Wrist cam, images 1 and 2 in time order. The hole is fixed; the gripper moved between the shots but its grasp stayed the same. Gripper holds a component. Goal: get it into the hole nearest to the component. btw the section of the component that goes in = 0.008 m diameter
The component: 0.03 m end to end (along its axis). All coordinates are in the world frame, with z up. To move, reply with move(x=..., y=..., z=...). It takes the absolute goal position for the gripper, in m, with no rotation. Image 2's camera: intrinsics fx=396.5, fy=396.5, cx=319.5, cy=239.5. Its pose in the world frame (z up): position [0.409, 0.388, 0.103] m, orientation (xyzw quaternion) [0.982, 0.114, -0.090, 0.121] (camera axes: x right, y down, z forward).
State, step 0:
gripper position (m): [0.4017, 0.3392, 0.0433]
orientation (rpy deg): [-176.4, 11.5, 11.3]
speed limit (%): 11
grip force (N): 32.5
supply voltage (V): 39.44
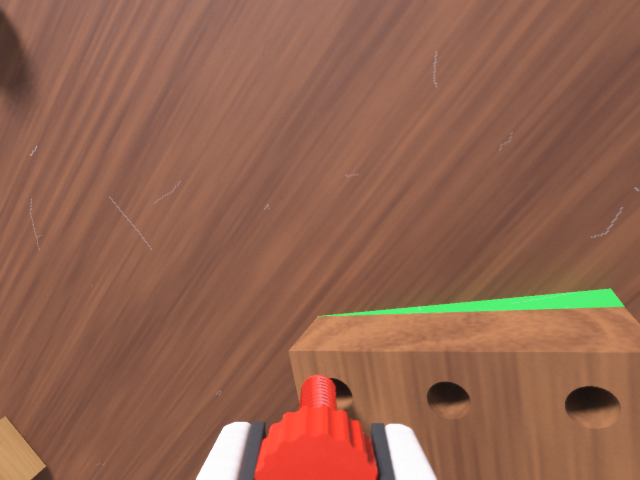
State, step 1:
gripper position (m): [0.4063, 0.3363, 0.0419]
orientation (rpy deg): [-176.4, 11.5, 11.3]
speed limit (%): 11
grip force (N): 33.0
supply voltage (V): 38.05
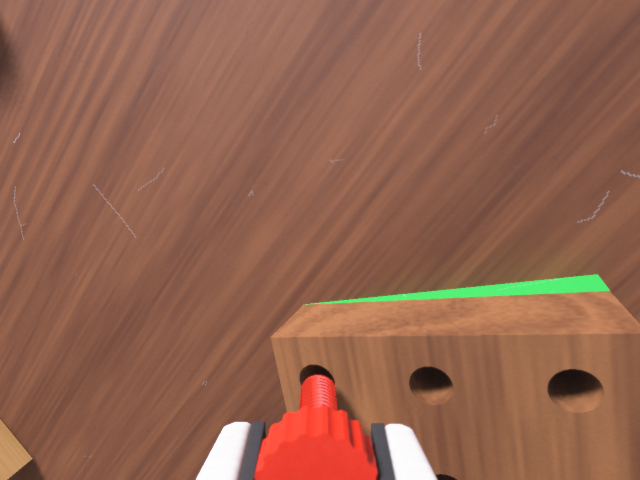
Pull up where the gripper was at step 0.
[0.4017, 0.3392, 0.0433]

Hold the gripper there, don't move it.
move(x=0.4063, y=0.3363, z=0.0419)
